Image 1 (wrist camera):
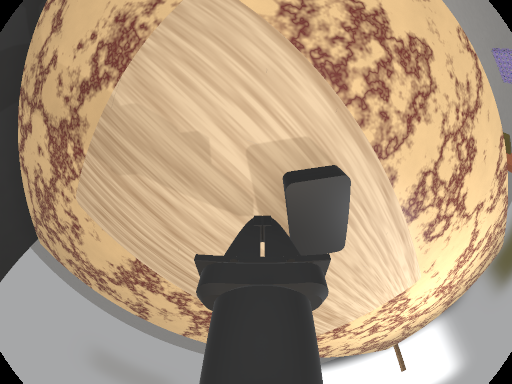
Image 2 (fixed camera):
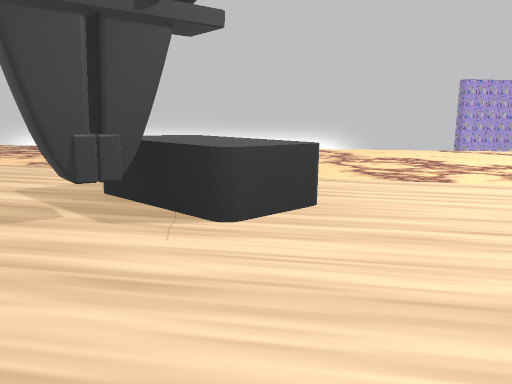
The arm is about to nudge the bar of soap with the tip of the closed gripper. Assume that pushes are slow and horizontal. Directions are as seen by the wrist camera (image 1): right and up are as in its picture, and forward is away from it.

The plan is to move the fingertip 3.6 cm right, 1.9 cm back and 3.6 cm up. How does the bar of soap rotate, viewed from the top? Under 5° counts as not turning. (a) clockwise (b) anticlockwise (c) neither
a
